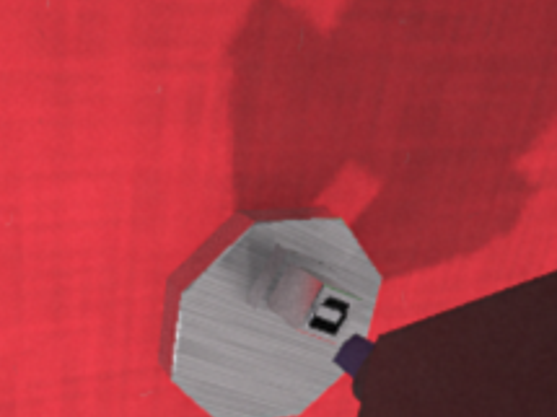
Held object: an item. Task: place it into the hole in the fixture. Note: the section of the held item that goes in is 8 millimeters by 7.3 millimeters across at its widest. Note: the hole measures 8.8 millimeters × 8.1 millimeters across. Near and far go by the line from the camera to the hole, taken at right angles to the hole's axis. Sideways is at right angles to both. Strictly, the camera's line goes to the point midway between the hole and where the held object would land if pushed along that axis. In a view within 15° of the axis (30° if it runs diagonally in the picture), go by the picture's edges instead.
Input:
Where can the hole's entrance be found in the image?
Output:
(330, 315)

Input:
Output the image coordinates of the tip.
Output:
(356, 352)

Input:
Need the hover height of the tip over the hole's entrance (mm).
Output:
9.6 mm

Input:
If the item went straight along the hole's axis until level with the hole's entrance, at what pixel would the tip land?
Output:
(328, 331)

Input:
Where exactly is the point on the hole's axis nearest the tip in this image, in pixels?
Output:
(358, 336)

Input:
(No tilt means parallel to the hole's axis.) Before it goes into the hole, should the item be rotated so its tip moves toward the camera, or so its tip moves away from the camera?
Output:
It should be rotated so its tip moves toward the camera.

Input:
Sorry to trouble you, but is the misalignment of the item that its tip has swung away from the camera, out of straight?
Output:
Yes

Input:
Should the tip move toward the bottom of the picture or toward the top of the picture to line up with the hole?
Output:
Up

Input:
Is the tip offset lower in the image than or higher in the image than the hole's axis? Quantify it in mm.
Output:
Lower, 3.0 mm

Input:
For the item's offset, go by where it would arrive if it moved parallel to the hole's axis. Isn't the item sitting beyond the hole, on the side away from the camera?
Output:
Yes
